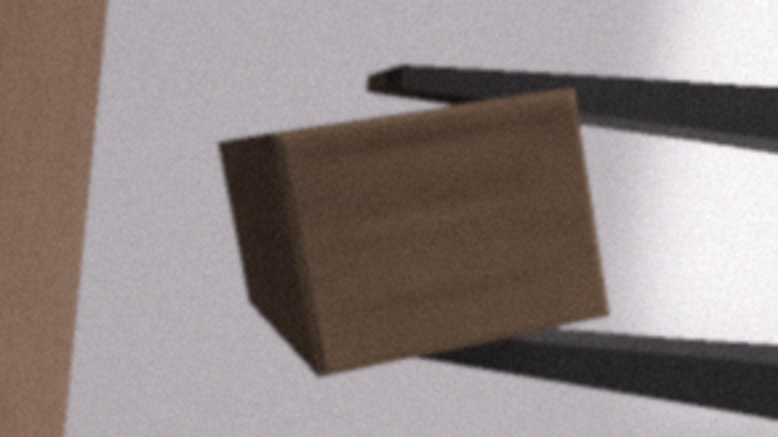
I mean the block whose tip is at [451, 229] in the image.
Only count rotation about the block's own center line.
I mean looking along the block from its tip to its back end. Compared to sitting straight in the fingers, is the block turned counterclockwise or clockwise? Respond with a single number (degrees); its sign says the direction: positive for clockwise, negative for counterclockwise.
-16
